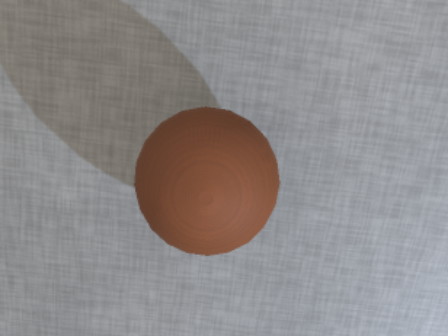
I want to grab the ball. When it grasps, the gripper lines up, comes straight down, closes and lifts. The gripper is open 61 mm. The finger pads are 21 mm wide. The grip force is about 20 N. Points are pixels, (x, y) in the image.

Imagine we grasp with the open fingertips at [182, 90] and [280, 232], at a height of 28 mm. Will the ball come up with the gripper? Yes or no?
Yes
